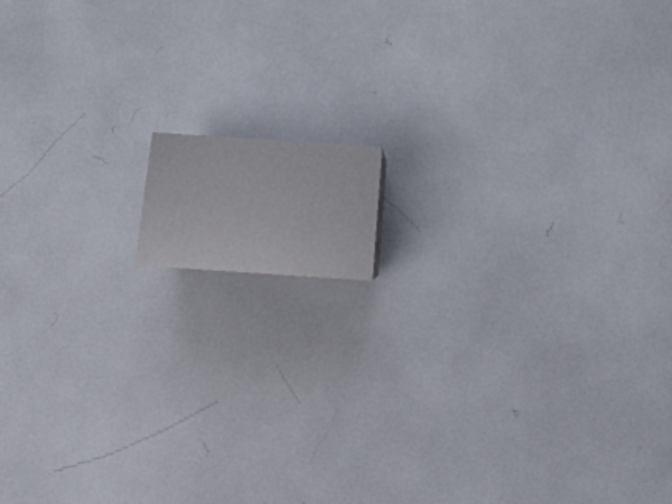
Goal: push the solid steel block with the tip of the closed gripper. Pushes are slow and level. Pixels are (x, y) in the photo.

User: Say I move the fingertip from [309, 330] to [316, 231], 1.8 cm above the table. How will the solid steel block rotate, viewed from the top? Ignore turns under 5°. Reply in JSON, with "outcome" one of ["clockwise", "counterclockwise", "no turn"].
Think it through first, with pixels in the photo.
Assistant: In the photo, it goes mostly up.
The center of mass is at [272, 208].
The push's line passes right of the center of mass.
Pushing up, right of the center of mass, turns it counterclockwise.
Answer: {"outcome": "counterclockwise"}
